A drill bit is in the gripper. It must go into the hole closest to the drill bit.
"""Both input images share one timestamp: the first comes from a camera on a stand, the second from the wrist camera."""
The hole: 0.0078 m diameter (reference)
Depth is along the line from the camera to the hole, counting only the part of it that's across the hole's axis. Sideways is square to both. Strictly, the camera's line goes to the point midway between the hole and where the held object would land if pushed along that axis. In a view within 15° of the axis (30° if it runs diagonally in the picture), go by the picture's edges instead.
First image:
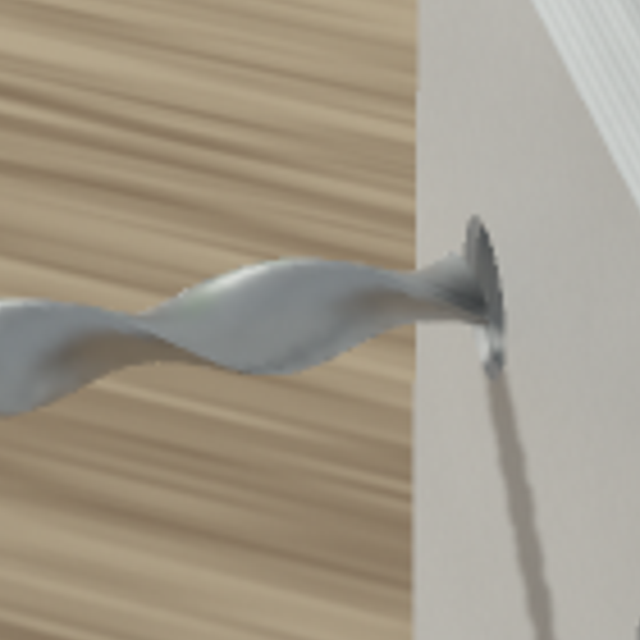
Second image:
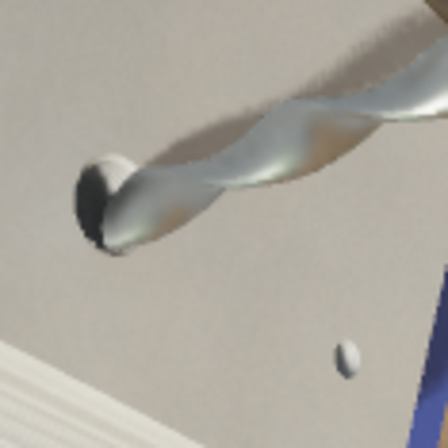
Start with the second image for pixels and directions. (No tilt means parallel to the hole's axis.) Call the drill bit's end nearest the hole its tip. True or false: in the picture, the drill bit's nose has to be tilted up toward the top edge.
True
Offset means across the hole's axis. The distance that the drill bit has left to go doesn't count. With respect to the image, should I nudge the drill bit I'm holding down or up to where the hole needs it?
up
